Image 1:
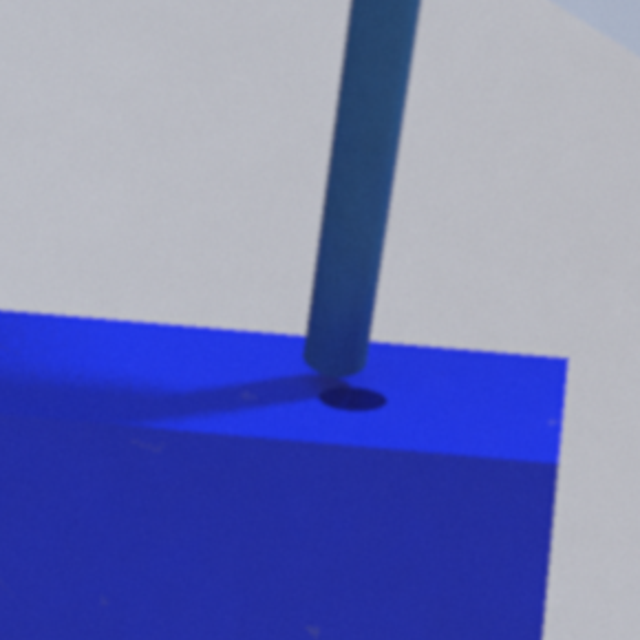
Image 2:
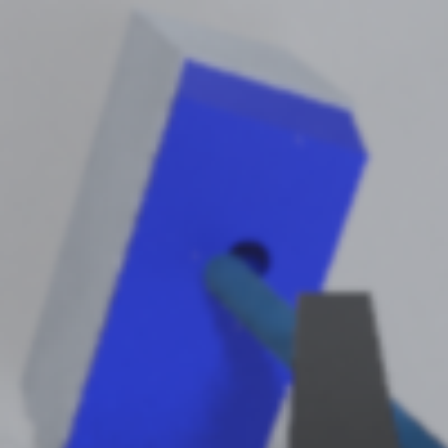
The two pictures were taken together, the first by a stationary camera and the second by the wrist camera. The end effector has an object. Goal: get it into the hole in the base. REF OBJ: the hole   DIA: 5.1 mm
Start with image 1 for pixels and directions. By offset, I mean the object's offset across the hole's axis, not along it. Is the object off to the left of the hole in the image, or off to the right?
It's off to the left.
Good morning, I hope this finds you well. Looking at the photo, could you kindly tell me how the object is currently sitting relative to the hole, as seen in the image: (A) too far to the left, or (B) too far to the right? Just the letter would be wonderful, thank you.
A
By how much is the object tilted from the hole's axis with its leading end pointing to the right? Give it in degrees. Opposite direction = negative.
-4
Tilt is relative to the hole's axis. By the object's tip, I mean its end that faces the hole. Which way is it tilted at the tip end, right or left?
left
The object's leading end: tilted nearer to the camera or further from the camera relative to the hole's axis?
Further
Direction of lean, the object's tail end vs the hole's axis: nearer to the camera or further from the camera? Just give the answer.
Nearer
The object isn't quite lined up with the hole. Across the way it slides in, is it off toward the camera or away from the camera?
away
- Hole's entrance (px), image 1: (352,399)
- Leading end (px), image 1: (334,358)
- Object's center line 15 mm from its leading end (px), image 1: (359,185)
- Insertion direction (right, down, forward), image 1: [-0.05, 0.91, 0.41]
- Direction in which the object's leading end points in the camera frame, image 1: [-0.11, 0.77, 0.63]
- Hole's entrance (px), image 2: (248,260)
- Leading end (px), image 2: (223,274)
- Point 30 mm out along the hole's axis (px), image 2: (252,347)
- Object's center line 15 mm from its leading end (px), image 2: (263,312)
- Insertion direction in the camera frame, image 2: [-0.02, -0.28, 0.96]
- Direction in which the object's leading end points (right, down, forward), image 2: [-0.30, -0.26, 0.92]
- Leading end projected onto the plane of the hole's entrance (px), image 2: (223,268)
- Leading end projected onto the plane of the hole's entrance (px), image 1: (333,385)
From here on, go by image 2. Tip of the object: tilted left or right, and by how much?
Left by 16°
